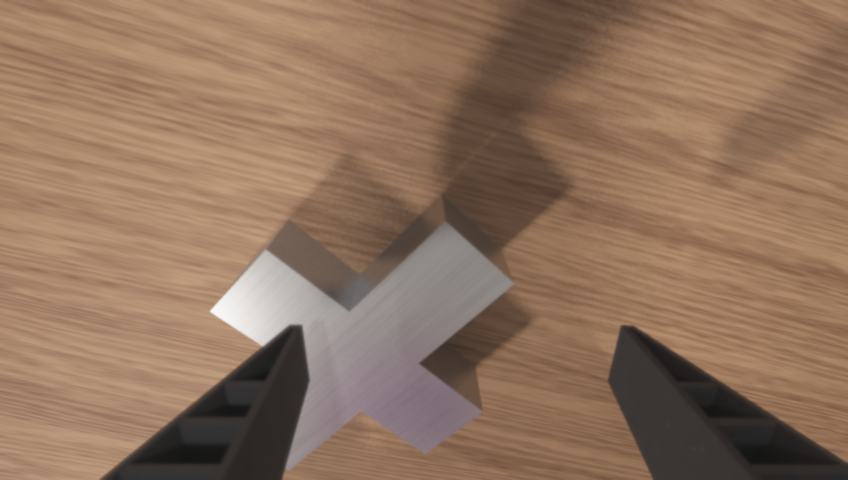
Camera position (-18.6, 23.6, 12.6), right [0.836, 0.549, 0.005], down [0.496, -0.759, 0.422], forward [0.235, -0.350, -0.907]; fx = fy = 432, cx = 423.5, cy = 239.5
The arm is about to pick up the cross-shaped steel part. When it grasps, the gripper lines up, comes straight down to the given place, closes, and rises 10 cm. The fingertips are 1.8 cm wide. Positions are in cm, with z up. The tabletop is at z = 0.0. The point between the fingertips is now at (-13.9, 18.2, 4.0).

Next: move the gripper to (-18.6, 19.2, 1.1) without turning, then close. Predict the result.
A finger catches its edge, and pushes it aside.
